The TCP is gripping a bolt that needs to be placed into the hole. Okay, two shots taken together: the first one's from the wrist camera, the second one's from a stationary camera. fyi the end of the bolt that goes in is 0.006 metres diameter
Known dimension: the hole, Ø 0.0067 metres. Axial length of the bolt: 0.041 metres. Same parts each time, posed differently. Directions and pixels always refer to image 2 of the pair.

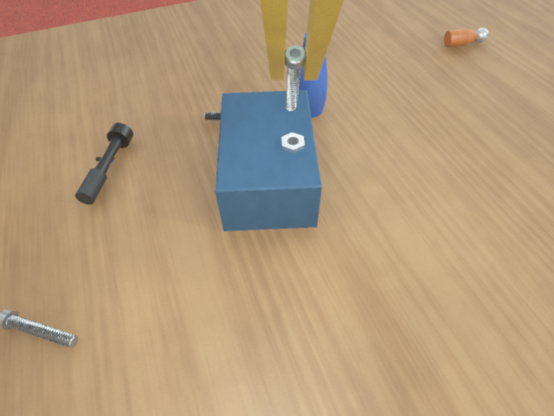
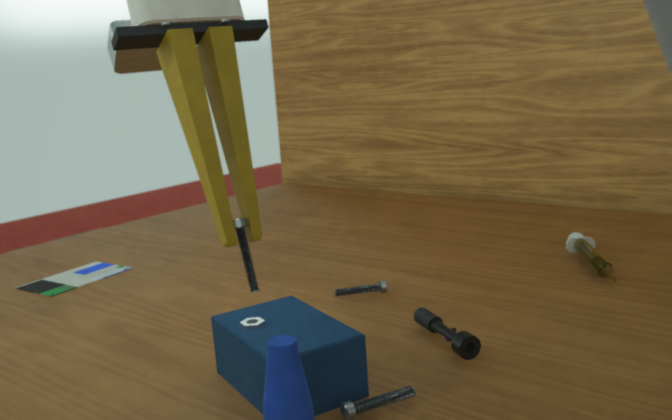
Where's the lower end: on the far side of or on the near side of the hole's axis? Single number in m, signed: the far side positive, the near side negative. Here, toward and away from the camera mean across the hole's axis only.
-0.0048
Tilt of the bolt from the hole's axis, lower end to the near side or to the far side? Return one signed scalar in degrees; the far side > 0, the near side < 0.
-19
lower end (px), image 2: (255, 291)

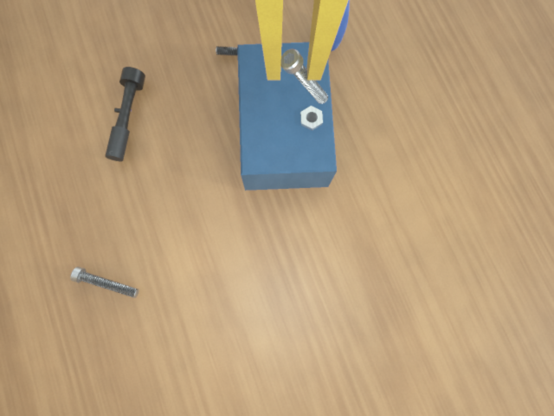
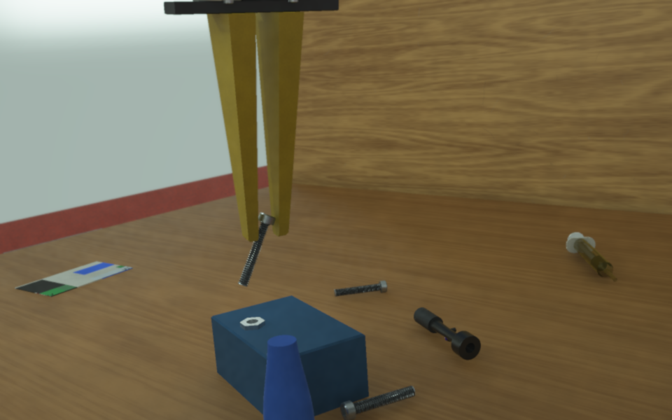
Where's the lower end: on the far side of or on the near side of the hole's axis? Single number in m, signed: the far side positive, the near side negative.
-0.0013
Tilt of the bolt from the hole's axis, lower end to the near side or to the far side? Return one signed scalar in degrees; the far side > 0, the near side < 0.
-11
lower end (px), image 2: (242, 285)

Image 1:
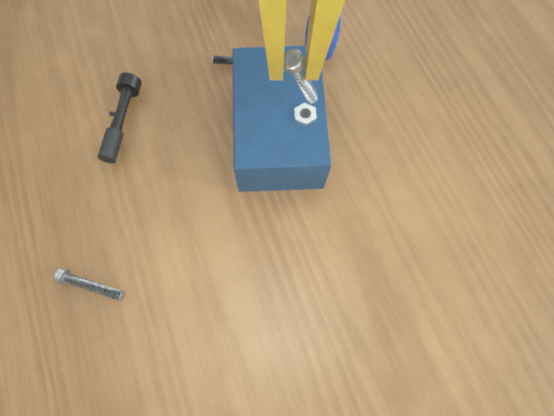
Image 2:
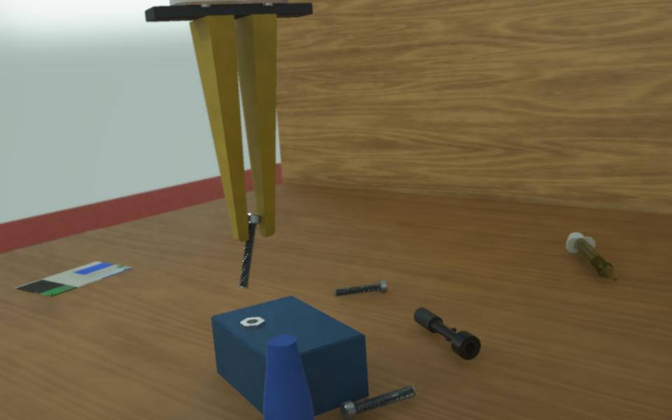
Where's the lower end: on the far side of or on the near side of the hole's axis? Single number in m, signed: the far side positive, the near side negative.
0.0024
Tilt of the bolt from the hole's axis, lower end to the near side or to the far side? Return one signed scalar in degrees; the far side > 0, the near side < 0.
-15
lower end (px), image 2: (243, 287)

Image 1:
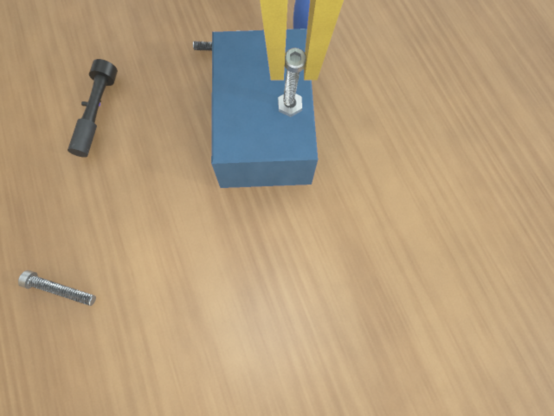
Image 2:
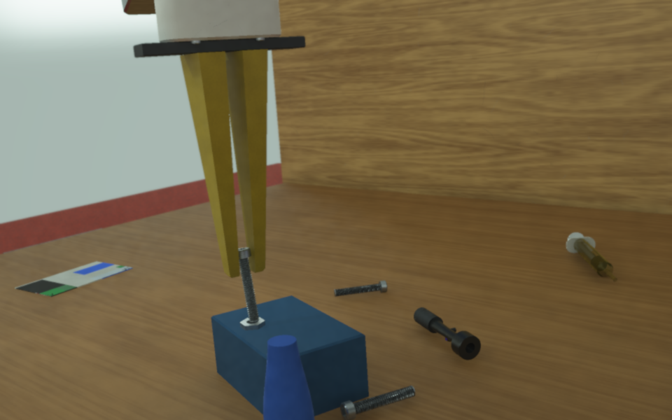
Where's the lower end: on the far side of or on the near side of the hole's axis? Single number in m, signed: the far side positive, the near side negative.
-0.0006
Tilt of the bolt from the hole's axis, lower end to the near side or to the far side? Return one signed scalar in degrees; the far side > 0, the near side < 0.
-7
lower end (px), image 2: (254, 320)

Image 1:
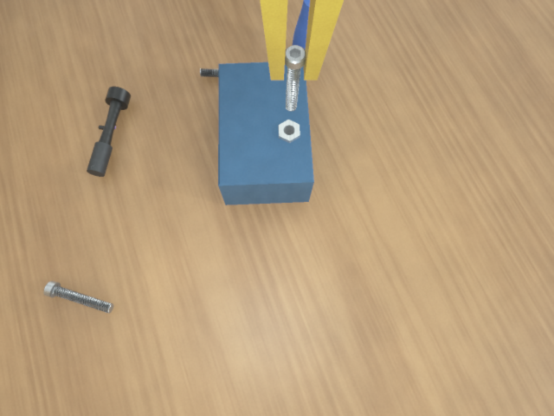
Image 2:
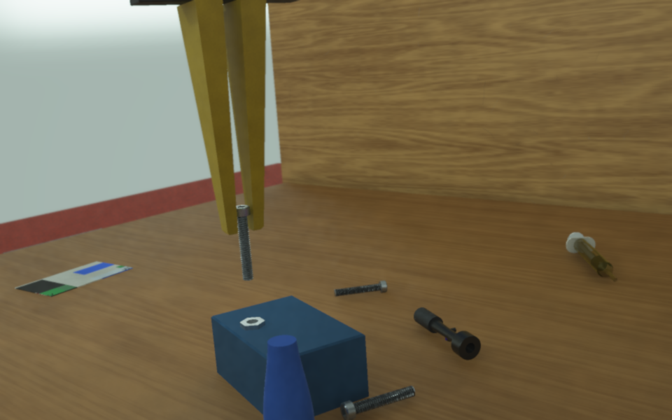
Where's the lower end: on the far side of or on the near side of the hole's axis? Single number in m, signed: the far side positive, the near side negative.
0.0000
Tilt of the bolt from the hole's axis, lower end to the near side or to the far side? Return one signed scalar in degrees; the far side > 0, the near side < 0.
0
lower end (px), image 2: (248, 279)

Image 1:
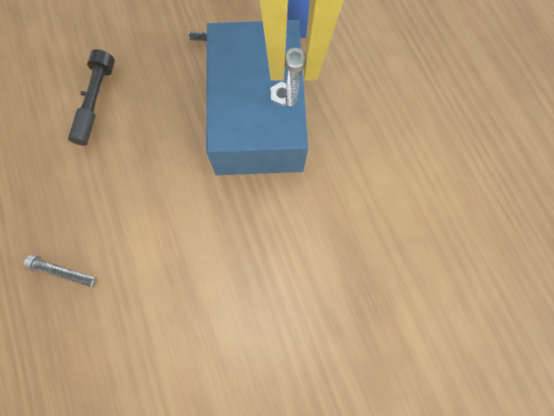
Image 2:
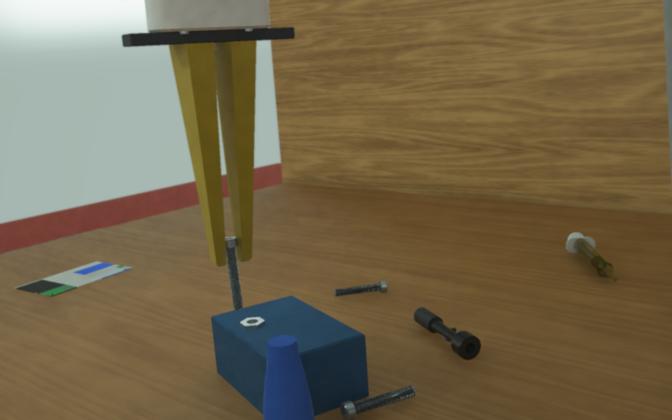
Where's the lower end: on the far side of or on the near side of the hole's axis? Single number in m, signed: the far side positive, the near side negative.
0.0064
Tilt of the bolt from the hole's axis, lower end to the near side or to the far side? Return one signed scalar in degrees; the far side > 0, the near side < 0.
-5
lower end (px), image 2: (238, 309)
